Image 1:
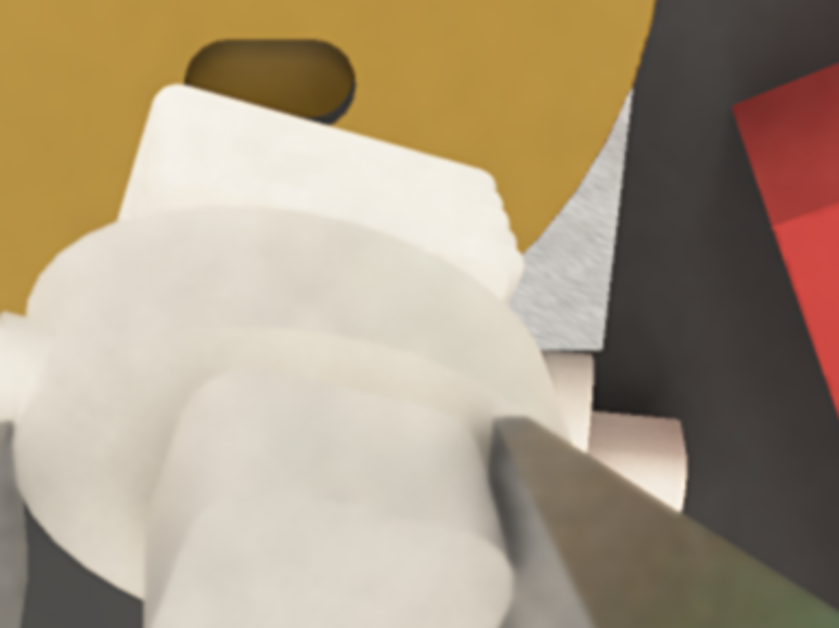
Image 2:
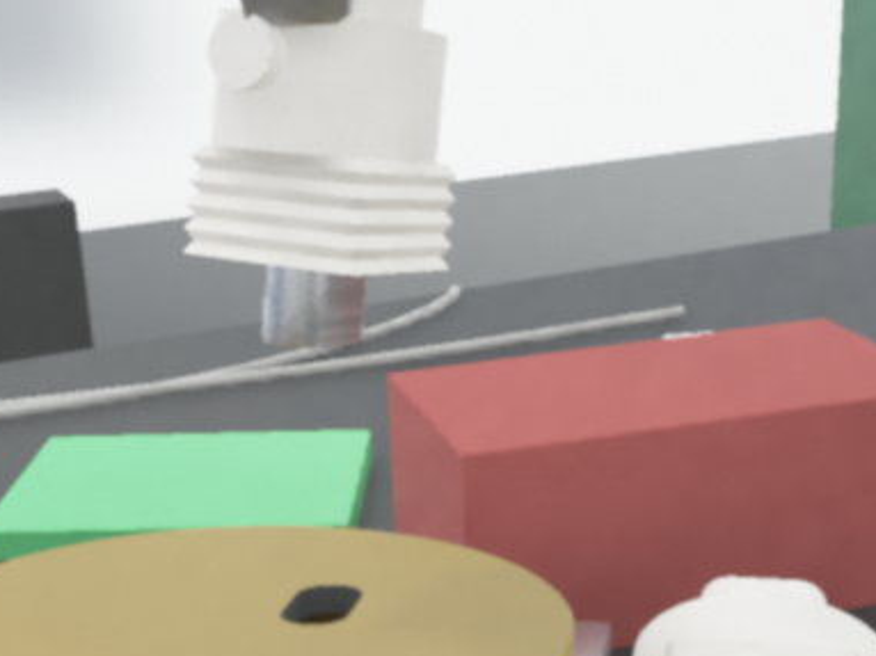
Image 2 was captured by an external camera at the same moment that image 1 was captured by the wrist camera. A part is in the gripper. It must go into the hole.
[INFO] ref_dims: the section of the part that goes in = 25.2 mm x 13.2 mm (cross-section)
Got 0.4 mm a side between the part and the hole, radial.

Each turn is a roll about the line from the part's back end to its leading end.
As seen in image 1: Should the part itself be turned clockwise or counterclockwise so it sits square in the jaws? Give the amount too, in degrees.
Counterclockwise, 18°
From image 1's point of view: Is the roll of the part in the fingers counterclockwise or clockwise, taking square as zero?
Clockwise
